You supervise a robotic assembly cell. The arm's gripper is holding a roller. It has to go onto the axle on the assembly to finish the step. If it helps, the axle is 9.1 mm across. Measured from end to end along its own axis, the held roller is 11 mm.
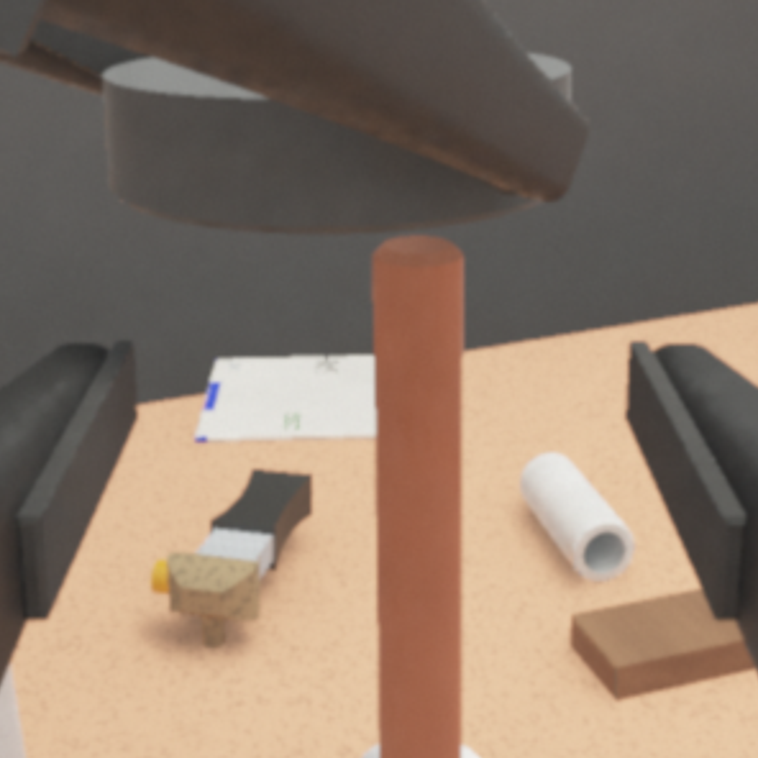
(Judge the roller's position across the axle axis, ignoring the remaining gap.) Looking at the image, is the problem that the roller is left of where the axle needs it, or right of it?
It's left of it.
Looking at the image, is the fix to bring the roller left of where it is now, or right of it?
The fix is to bring it right.
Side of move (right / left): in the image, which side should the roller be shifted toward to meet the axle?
Right
